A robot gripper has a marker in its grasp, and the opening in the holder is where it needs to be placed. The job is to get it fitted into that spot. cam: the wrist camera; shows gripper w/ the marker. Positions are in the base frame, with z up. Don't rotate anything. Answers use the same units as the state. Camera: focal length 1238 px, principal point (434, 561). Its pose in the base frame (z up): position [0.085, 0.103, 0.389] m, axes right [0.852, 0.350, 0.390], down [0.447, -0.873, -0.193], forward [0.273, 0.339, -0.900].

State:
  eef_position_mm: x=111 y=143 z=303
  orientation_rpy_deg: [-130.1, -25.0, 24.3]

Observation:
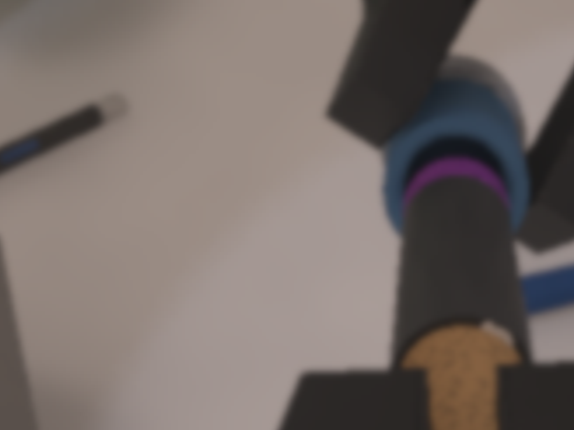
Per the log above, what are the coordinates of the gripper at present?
x=111 y=143 z=303
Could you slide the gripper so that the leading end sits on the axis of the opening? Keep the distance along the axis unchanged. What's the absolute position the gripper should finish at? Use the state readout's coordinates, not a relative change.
x=111 y=143 z=303
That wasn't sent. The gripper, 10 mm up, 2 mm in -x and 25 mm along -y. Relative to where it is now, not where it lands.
x=-2 y=-25 z=10
